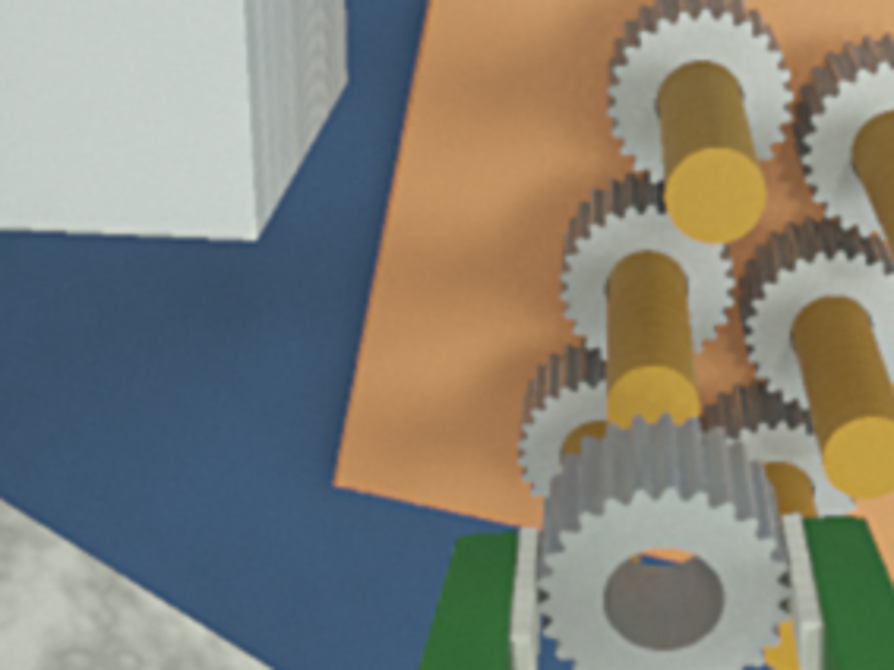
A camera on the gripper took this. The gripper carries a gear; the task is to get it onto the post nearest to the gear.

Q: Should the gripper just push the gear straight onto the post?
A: Yes. It's lined up and straight, so push it straight on.
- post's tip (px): [652, 408]
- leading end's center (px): [659, 518]
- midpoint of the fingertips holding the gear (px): [660, 544]
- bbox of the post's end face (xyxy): [606, 366, 698, 450]
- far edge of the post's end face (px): [654, 450]
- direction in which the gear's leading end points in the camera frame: [0.03, -0.47, 0.88]
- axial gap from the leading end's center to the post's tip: 28.1 mm
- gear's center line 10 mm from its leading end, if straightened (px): [661, 564]
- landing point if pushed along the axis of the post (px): [654, 409]
